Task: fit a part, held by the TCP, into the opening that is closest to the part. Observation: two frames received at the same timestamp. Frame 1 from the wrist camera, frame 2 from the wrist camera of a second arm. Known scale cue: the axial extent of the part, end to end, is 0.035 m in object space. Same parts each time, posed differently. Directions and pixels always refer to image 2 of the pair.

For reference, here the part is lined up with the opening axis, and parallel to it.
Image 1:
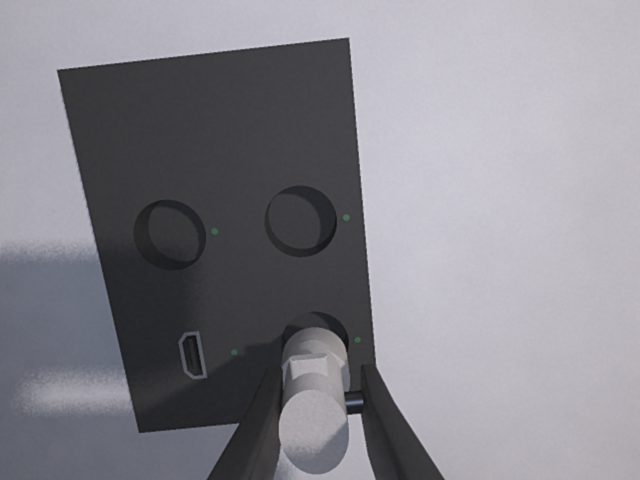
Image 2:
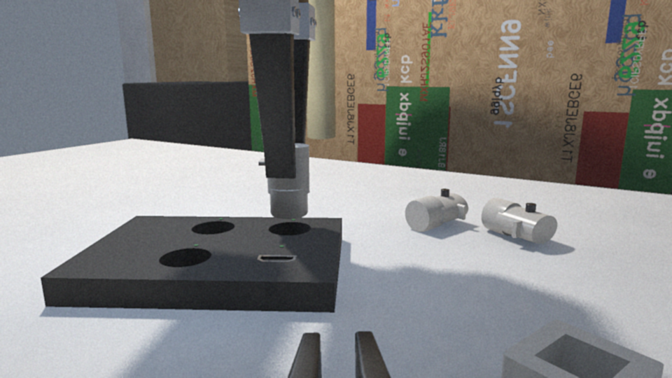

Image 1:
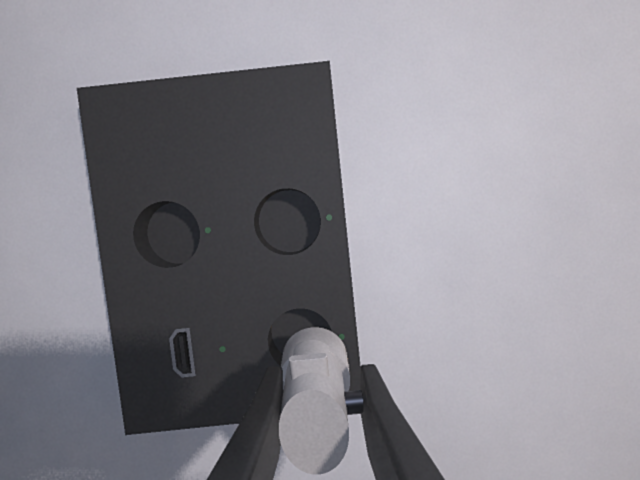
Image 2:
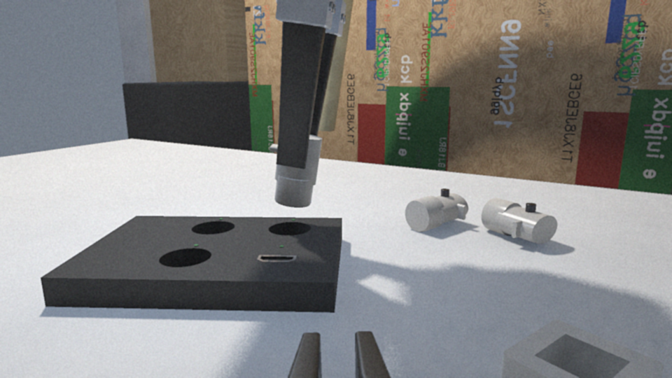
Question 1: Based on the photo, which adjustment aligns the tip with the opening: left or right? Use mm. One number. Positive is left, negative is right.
2
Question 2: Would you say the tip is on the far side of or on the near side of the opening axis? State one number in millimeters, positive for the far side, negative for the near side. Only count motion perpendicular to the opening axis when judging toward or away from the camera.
5
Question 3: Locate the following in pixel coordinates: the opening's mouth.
(289, 228)
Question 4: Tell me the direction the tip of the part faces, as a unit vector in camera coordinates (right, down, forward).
[-0.14, 0.96, 0.26]
